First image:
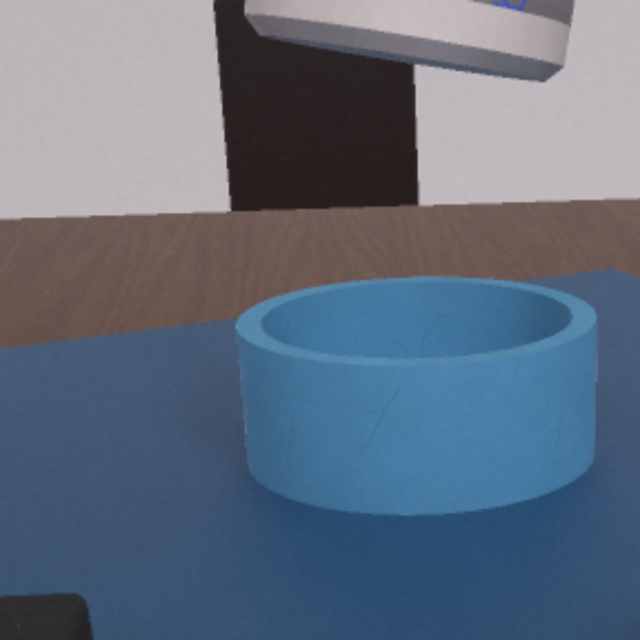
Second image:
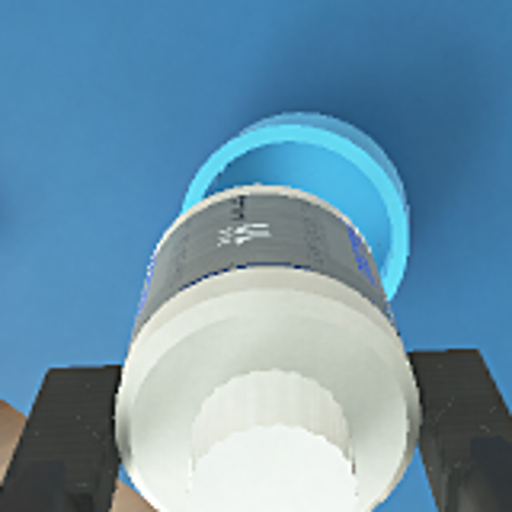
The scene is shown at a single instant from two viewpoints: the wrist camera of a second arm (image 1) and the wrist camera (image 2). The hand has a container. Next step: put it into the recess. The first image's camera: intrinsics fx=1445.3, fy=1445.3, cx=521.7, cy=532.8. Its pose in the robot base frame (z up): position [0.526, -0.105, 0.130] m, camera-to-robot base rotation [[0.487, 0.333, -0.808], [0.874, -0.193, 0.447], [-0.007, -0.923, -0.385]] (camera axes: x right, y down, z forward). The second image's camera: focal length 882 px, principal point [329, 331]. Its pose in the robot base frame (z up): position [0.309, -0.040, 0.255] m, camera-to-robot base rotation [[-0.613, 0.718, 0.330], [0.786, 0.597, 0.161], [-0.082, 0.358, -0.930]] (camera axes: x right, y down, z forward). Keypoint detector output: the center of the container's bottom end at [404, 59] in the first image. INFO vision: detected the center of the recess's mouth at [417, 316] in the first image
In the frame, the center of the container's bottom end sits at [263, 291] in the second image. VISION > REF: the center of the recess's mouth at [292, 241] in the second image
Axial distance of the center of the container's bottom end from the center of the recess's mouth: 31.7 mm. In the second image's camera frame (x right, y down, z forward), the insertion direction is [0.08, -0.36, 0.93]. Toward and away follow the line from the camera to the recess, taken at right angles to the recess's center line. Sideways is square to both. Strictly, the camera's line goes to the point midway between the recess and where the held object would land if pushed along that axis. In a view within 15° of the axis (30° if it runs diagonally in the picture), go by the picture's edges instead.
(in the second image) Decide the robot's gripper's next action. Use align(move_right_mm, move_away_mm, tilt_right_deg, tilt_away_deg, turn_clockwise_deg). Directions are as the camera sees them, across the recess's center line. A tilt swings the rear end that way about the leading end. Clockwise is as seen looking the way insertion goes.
align(1.0, -0.4, -11, -1, 0)
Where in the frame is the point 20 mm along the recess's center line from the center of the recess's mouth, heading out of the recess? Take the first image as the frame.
[411, 157]
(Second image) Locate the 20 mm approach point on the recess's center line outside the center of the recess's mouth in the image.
[279, 271]
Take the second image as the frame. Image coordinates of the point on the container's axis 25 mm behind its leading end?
[267, 363]
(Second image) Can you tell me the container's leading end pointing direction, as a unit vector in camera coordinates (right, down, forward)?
[-0.08, -0.45, 0.89]
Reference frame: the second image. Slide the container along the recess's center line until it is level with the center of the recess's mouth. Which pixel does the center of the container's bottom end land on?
[287, 241]
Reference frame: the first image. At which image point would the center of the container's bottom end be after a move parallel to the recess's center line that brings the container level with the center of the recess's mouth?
[413, 318]
